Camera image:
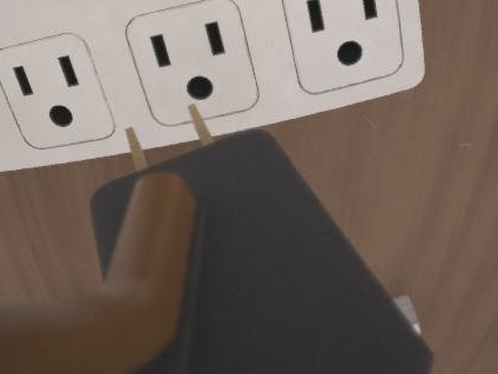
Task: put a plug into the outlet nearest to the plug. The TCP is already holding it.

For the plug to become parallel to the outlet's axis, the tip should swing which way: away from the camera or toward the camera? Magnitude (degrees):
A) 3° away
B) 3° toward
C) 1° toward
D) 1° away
A
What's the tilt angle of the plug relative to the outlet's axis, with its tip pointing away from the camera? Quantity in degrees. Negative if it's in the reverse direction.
-3
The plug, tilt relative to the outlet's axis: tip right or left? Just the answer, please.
Left
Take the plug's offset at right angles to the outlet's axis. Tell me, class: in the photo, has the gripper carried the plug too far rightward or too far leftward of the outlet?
It has carried it too far leftward.
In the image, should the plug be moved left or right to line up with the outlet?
Right
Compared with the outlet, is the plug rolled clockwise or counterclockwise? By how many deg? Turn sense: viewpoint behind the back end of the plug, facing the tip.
Counterclockwise, 1°
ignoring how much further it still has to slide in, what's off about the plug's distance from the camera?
it's too far
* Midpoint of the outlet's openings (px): [193, 65]
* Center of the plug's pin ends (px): [171, 146]
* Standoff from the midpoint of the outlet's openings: 19.2 mm
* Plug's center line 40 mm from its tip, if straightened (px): [148, 302]
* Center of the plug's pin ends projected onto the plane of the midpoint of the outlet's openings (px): [178, 102]
